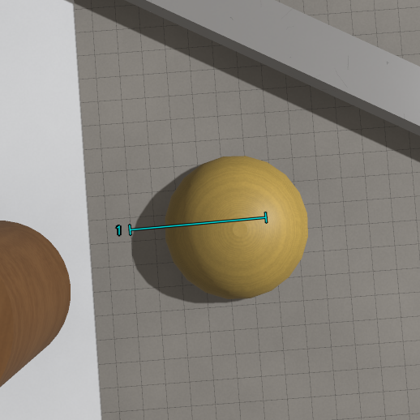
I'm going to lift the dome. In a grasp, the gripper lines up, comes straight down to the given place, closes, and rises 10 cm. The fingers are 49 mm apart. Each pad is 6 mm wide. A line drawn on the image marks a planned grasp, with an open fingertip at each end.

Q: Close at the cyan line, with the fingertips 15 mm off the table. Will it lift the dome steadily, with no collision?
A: No.
